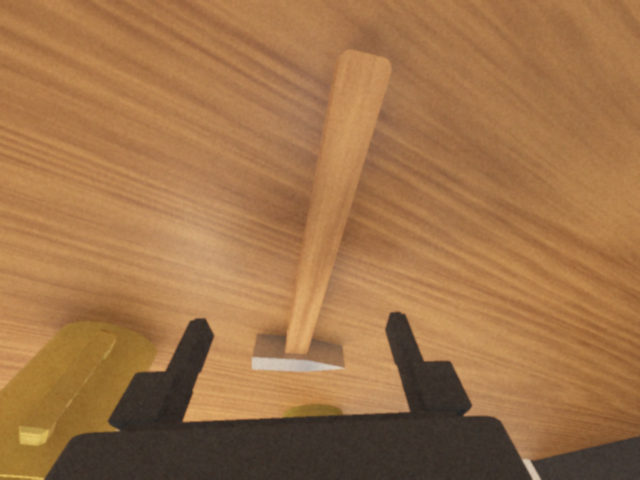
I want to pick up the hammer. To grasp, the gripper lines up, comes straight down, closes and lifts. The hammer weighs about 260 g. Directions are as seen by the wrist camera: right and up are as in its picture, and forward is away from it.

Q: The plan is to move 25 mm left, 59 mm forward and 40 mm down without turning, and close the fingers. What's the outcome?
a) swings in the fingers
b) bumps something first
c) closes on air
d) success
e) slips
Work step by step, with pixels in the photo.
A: Open fingertips: (215, 346) and (338, 342)
Their height above the table: 11 mm
Way in: clear.
The fingers overlap it by 10 mm from their tips.
Width at the pads: 48 mm
Once gripped, the pads press on it about 10° from head-on.
Weight: about 260 g
Center of mass: (294, 343), 11 mm horizontally from the middle of where it's gripped
The pads can hold that.
Answer: d

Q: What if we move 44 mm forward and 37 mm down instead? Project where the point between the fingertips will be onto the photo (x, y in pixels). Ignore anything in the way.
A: (304, 350)

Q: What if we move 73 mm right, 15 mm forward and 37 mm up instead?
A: (409, 260)

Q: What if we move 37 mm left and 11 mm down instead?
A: (238, 341)

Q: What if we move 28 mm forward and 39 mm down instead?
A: (303, 363)

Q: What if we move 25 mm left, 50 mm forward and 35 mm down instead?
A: (274, 343)
